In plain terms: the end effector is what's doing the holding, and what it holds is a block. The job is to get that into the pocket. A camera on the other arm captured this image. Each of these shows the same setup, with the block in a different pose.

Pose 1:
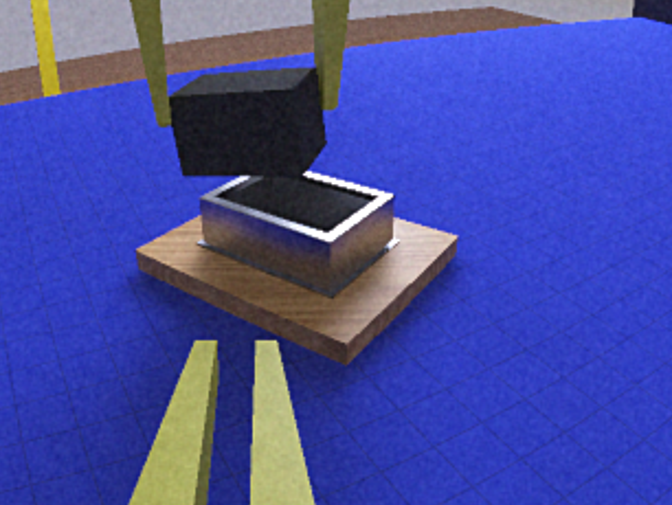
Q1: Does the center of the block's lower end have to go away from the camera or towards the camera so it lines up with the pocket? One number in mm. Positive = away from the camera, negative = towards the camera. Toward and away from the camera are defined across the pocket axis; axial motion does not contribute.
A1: -7.2

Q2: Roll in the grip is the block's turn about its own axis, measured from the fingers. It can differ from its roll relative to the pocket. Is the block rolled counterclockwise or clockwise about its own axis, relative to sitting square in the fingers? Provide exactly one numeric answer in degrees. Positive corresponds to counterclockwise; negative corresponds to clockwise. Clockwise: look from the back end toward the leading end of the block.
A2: -30

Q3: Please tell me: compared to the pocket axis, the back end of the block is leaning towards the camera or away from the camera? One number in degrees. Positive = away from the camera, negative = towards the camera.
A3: 1

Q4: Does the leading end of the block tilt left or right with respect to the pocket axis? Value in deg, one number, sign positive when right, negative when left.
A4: 6

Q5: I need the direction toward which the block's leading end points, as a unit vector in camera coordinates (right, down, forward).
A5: [0.15, 0.91, 0.37]

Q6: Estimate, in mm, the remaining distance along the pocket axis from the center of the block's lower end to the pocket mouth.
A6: 12.6 mm

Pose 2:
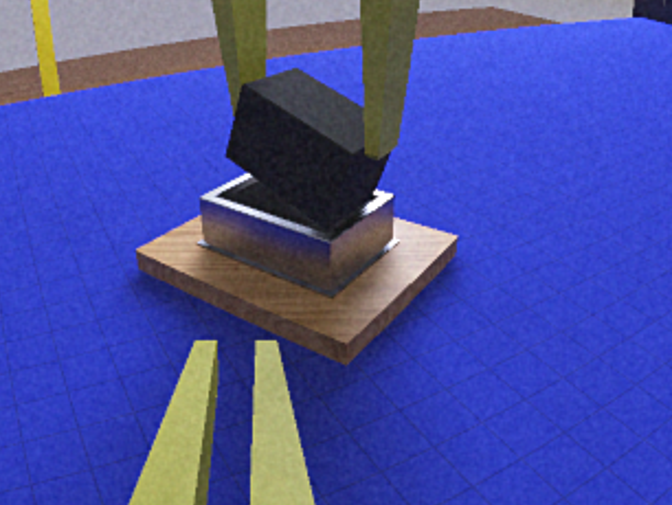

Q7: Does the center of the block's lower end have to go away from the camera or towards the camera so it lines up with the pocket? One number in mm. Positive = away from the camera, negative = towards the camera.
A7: 2.3

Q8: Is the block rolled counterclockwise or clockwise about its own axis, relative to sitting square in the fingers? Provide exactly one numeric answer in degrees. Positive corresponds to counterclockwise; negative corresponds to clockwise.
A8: 0

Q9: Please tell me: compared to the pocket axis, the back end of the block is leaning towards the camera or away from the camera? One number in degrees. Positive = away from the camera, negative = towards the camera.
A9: -12

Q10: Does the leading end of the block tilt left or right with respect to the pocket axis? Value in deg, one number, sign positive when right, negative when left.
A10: -16

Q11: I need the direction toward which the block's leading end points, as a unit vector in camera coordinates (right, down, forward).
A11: [-0.23, 0.79, 0.57]

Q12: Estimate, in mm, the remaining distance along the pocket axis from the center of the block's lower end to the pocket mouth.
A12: 8.5 mm

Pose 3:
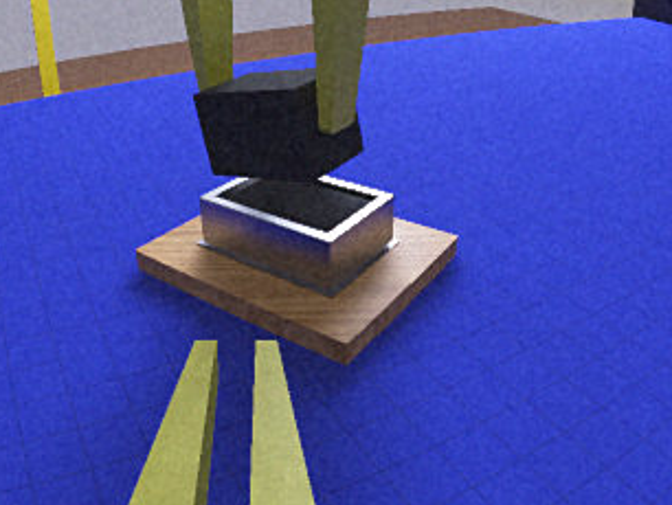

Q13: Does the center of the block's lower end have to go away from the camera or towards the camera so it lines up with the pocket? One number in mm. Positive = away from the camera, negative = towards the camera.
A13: 4.3

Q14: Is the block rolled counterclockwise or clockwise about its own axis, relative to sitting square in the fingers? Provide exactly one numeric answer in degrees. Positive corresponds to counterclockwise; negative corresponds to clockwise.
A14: 0

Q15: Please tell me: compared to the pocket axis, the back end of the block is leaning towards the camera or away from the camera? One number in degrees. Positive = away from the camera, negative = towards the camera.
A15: 5

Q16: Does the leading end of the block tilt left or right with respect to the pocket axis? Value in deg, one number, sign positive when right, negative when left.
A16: 10

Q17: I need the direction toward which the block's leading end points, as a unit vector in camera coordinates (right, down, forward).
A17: [0.21, 0.93, 0.30]

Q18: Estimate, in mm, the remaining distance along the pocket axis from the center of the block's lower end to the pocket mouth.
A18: 15.4 mm

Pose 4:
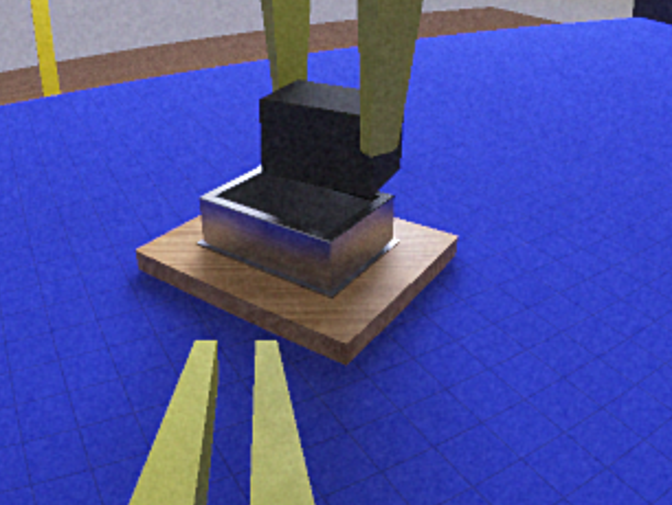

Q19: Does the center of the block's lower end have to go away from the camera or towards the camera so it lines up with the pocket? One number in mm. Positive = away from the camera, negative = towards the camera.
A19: -20.1

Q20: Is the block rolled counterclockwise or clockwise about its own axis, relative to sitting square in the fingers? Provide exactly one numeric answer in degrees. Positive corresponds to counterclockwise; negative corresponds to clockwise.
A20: 29

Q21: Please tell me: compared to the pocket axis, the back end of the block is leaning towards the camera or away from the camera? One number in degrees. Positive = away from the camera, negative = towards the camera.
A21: -1

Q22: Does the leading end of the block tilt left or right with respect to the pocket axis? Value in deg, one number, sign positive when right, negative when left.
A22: -1

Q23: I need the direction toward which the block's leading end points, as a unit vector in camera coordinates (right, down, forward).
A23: [0.02, 0.91, 0.41]

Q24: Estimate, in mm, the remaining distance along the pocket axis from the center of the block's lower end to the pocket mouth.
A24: 1.6 mm

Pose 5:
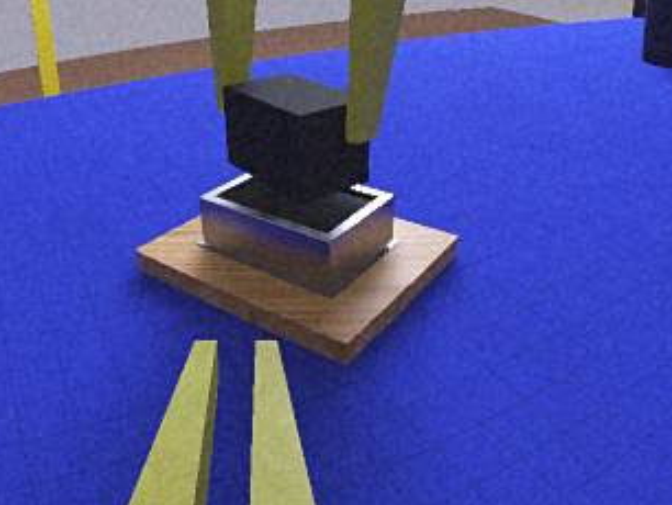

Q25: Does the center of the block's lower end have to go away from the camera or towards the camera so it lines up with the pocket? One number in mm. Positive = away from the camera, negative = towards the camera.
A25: -2.5

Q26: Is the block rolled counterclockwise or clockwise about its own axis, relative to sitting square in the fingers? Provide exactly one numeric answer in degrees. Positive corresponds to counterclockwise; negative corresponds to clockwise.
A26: -17

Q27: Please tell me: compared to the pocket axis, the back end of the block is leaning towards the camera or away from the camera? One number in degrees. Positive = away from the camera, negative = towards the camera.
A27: 0

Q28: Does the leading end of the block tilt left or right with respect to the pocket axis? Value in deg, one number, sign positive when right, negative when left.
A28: 0

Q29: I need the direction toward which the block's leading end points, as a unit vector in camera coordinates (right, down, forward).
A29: [0.04, 0.92, 0.40]

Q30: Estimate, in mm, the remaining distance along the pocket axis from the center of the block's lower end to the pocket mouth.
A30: 8.9 mm

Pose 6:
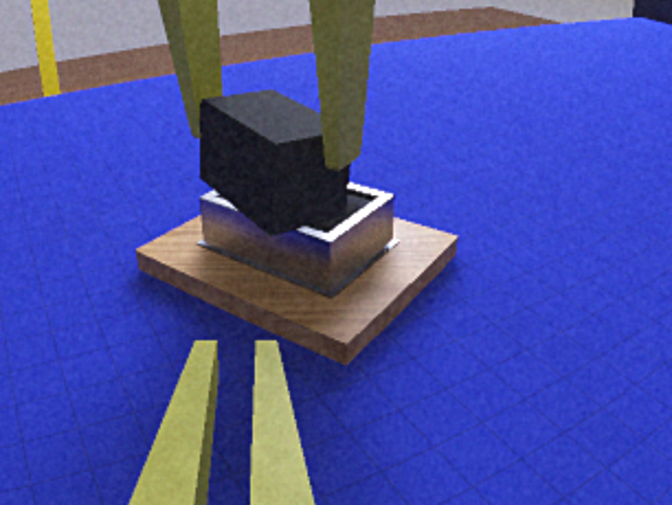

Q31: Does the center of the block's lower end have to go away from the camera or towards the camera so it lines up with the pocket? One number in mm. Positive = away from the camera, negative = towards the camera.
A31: 14.0

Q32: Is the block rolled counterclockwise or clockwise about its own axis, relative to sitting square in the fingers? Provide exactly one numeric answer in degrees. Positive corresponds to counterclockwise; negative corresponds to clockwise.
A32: -18

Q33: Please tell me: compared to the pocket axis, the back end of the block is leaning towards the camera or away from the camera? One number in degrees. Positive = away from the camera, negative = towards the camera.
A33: -1

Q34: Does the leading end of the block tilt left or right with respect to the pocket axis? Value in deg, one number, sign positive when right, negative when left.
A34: -5

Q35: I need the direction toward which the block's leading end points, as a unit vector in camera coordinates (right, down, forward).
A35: [-0.05, 0.91, 0.41]

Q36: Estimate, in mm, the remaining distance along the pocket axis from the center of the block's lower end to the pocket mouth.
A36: 6.6 mm
